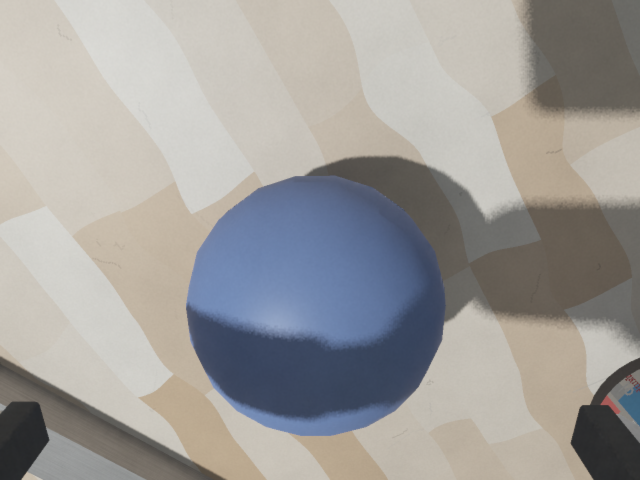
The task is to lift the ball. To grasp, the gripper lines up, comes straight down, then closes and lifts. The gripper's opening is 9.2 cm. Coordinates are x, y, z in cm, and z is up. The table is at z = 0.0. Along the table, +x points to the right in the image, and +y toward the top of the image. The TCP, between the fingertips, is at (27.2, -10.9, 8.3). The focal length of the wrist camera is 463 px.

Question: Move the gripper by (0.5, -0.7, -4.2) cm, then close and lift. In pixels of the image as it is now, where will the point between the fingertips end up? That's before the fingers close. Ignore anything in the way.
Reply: (332, 327)

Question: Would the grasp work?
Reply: Yes.
